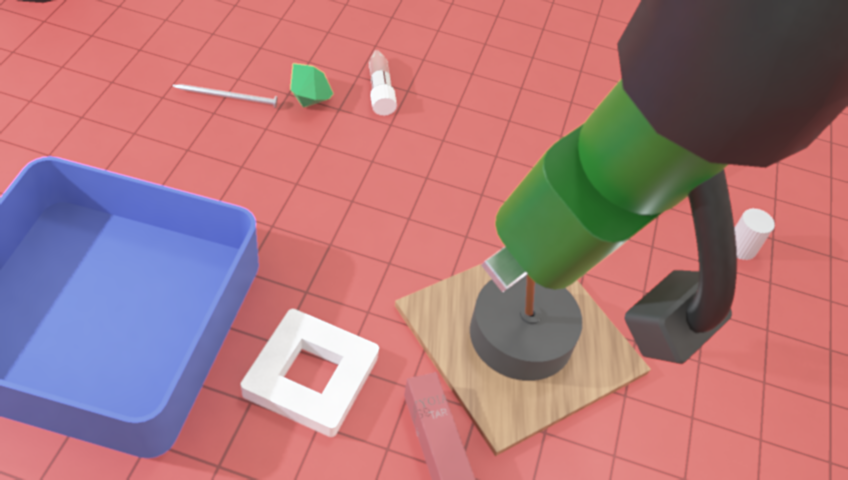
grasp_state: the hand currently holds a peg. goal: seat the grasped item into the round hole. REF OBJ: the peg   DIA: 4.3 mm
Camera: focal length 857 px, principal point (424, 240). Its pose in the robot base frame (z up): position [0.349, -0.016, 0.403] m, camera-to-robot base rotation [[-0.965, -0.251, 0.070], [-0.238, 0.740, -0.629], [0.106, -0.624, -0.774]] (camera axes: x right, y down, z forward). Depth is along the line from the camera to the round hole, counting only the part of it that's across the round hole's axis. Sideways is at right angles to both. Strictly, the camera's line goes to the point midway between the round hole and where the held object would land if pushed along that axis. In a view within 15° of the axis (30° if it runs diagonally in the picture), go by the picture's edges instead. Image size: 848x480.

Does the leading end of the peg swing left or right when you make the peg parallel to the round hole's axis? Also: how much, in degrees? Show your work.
Leading end at (529, 312)
20 mm back along its center line: (530, 288)
If it were straight, that would be at (536, 290)
The difference has a component of 6.8 px left
At about 1.96 px/mm, that's 6.8 / 1.96 = 3.5 mm
Its top leans asin(3.5 / 20) = 10° that way, so its leading end points right
Final answer: Left, 10 deg
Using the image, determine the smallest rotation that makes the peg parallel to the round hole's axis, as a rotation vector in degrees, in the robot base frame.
[-1, -10, 0]
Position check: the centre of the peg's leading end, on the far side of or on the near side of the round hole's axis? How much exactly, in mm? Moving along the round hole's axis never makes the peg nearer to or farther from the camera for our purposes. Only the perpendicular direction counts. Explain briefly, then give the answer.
Leading end at (529, 312), round hole at (531, 313)
Gap along the axis ≈ 3.2 mm
Pushed straight in, it lands at (527, 315)
Its miss has a component of 3.5 px to the near side
Scale that way ≈ 1.5 px/mm
Offset = 3.5 / 1.5 = 2.3 mm
Final answer: Near side, 2.3 mm
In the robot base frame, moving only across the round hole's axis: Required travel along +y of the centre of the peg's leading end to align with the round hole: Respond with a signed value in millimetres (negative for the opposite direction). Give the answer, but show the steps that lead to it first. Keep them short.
Move right ≈ 1.3 mm, along [-0.99, 0.12, 0.00]
Move to the far side ≈ 2.3 mm, along [-0.12, -0.99, 0.00]
y: 1.3 × 0.12 + 2.3 × -0.99 = -2.1 mm
Final answer: -2.1
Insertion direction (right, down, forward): [-0.11, 0.62, 0.77]
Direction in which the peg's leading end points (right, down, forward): [0.06, 0.67, 0.74]
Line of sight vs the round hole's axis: 36 deg
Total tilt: 10 deg
